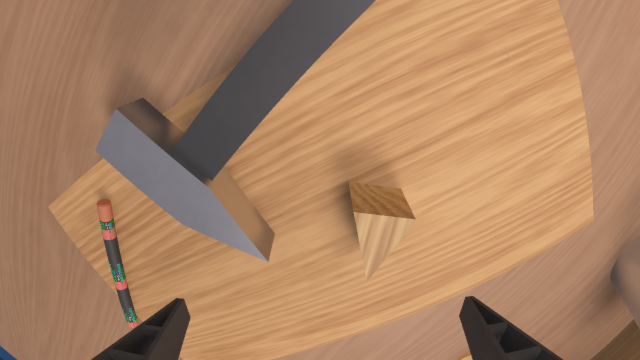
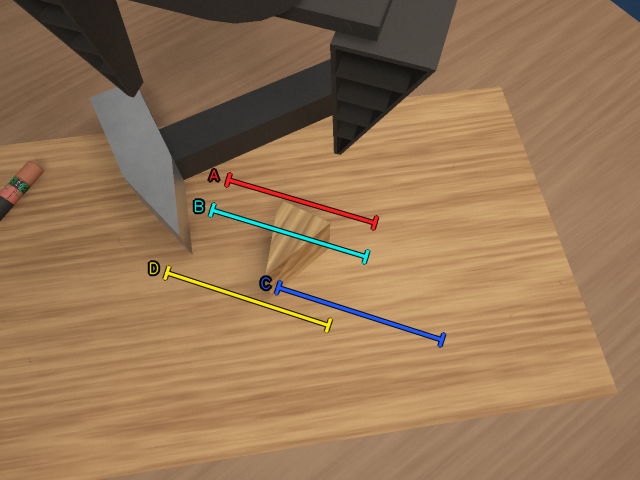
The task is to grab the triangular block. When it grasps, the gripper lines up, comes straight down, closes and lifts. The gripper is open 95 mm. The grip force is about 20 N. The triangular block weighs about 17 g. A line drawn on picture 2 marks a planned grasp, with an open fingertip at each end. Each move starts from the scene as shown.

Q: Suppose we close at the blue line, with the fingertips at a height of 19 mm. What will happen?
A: A finger hits the triangular block on the way in.

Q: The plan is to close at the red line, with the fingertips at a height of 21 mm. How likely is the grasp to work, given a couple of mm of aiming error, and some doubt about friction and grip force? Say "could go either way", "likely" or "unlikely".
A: unlikely

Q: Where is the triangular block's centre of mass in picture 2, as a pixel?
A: (293, 244)

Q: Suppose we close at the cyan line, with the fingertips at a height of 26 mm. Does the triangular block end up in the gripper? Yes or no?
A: Yes
